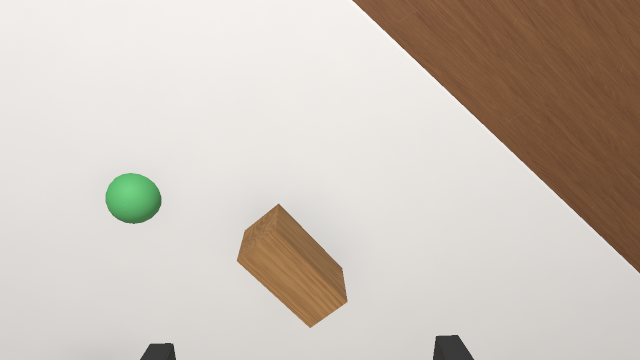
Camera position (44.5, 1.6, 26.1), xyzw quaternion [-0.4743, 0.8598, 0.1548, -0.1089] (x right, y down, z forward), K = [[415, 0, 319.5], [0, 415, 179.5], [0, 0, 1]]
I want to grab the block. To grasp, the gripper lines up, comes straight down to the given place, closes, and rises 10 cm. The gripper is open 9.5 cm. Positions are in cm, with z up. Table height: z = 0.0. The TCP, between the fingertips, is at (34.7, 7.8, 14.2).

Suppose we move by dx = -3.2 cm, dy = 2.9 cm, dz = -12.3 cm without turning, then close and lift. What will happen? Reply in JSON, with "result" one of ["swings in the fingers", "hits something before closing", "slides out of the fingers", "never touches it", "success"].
{"result": "success"}

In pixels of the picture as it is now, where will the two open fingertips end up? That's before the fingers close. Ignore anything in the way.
(223, 266) and (363, 263)

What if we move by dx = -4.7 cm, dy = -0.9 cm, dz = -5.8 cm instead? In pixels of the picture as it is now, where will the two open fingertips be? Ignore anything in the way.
(277, 322) and (454, 318)

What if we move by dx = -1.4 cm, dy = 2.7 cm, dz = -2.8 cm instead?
(166, 355) and (376, 349)

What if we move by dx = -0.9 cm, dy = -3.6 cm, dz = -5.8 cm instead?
(280, 245) and (473, 241)
